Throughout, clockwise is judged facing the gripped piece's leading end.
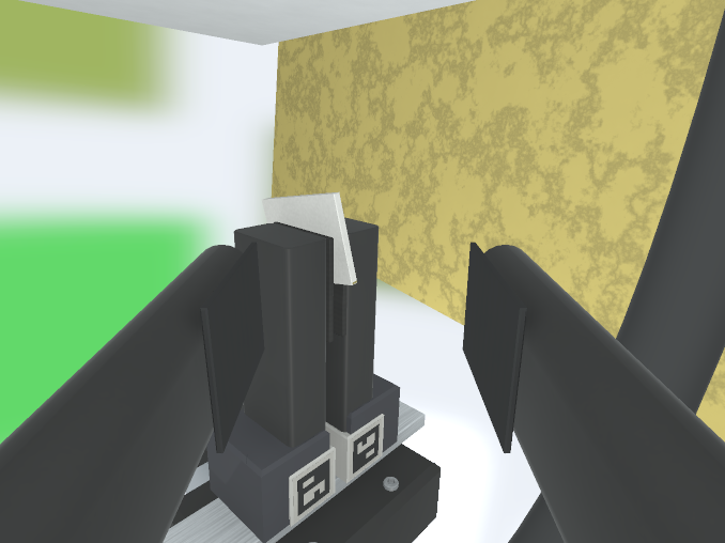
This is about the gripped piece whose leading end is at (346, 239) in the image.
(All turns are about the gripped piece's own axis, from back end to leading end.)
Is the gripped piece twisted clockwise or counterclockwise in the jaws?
counterclockwise
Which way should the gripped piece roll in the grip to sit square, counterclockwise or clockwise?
clockwise
